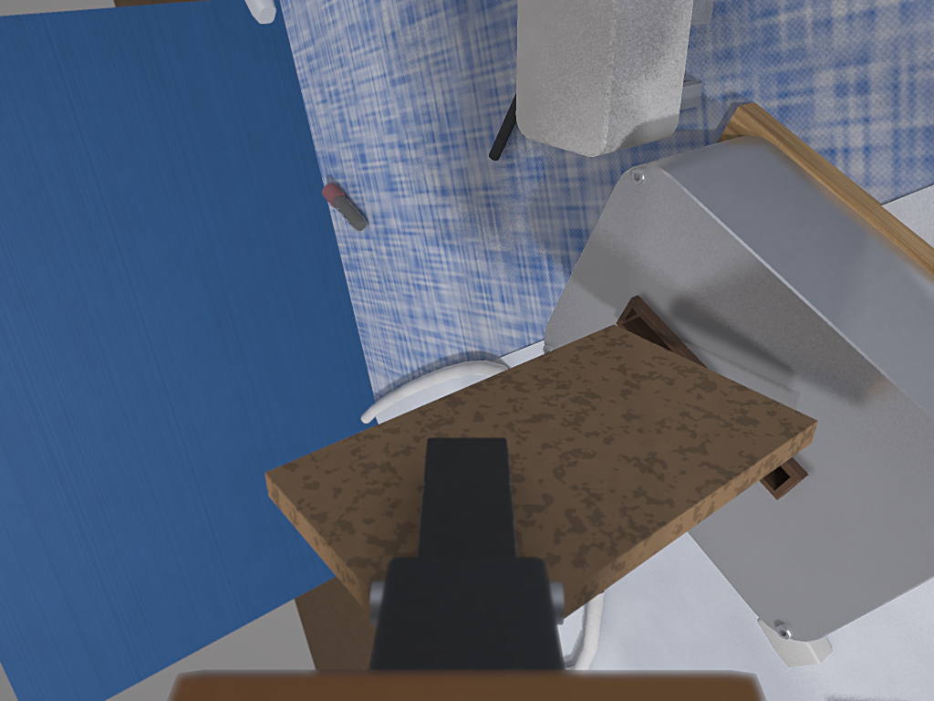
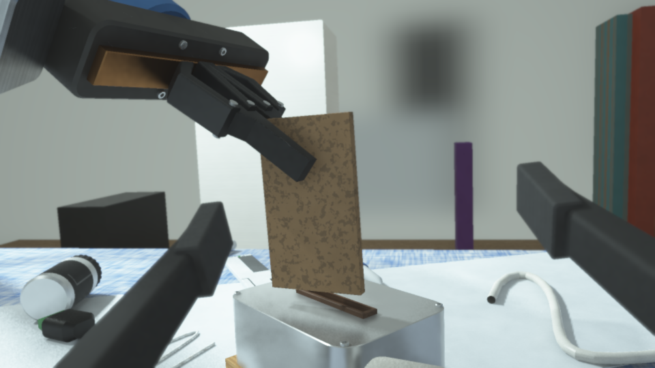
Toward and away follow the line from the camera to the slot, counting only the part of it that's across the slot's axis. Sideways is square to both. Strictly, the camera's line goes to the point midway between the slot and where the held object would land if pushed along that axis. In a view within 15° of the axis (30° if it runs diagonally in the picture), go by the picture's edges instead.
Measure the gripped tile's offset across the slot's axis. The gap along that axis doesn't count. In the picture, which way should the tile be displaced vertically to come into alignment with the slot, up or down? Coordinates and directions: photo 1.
Down
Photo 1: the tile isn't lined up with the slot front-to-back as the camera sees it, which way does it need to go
back, away from the camera
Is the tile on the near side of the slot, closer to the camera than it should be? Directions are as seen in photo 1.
Yes
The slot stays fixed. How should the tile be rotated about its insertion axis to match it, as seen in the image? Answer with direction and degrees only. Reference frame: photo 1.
clockwise 25.0 degrees
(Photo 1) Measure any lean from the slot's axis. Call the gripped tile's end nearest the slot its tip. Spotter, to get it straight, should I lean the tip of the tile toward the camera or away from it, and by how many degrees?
Toward the camera, 2.0°
